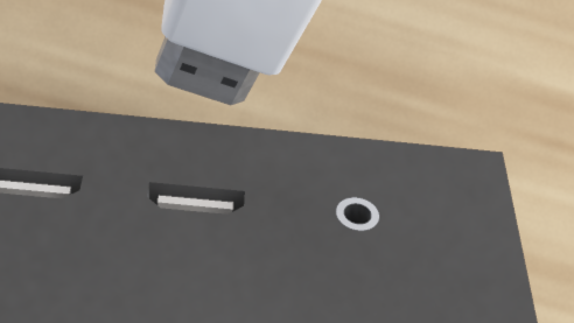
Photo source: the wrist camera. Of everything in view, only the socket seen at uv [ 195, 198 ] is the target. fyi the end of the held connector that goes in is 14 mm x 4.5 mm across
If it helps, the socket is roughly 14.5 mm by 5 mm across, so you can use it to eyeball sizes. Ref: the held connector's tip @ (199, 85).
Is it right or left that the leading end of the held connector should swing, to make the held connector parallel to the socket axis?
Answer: right
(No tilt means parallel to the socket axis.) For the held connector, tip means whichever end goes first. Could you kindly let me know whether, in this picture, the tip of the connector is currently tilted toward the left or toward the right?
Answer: The tip is tilted toward the left.
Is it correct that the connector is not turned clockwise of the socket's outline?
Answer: Yes
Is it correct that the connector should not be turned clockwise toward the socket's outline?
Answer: No
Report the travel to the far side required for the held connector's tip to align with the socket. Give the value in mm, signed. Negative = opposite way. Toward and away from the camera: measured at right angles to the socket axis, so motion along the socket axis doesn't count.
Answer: -12.9
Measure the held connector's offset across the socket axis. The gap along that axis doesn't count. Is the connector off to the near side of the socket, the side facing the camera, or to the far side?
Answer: far
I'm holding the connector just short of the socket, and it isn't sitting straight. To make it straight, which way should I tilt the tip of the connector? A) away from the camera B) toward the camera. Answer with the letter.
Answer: B
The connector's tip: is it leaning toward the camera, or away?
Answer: away
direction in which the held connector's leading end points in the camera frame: [-0.38, 0.47, 0.80]
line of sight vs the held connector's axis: 50°
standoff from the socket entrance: 10.4 mm
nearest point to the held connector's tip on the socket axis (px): (198, 147)
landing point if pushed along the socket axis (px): (197, 138)
